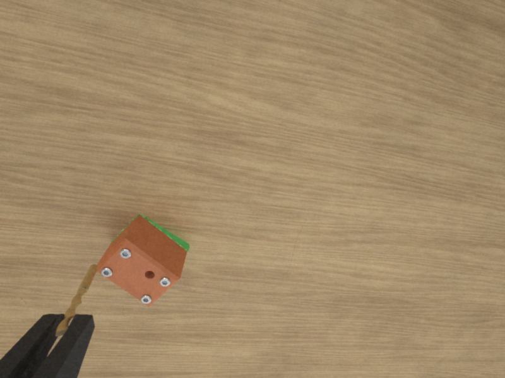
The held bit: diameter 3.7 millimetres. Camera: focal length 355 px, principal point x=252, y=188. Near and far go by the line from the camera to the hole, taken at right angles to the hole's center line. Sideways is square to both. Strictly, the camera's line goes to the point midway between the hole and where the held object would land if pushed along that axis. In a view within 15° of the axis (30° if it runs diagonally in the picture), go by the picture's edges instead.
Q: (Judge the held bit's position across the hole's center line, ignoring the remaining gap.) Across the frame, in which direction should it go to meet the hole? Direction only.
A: right
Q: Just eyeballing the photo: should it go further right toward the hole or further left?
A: It should go further right.
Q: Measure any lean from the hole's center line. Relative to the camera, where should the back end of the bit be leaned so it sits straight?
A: Away from the camera
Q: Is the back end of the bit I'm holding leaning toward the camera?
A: Yes.
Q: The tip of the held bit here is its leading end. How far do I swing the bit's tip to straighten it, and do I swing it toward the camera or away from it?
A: 16.8°, toward the camera
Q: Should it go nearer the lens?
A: No
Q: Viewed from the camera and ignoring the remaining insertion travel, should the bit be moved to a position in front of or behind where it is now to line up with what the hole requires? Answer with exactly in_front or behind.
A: behind
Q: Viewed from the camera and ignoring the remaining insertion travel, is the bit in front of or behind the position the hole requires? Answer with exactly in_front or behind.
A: in_front
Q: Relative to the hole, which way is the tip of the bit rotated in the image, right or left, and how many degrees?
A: Left, 4.4 degrees
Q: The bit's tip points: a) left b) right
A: a
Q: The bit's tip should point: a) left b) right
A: b
